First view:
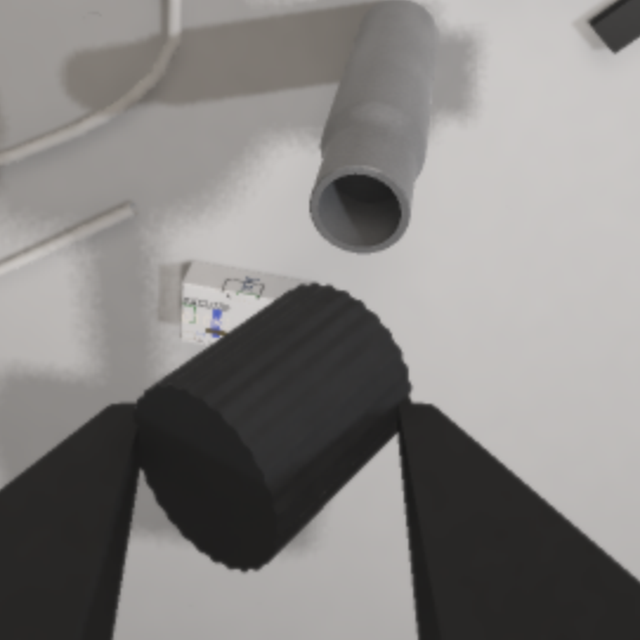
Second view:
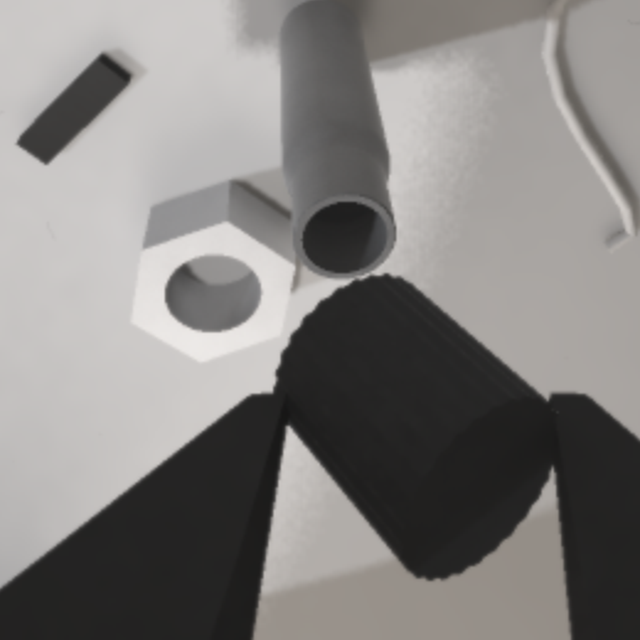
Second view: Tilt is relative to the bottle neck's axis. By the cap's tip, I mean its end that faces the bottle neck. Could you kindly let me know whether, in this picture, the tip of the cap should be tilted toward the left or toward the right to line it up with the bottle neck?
The tip should be tilted toward the right.

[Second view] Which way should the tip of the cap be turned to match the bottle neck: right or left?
Right

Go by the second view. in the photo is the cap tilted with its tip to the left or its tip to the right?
left

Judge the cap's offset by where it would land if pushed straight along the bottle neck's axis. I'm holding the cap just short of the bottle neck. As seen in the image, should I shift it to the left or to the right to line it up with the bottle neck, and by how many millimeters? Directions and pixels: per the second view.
To the right, 0.8 mm

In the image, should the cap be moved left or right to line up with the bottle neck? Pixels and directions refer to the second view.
Right

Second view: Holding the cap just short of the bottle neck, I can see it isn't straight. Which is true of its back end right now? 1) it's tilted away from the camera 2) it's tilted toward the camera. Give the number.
1

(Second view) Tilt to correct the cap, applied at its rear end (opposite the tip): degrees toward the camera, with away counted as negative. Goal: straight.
3°

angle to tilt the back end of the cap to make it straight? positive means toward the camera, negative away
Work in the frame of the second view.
+3°

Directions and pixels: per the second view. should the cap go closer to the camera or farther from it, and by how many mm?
farther from the camera, 4.6 mm

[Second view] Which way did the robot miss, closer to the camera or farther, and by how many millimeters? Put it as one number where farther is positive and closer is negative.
-4.6 mm
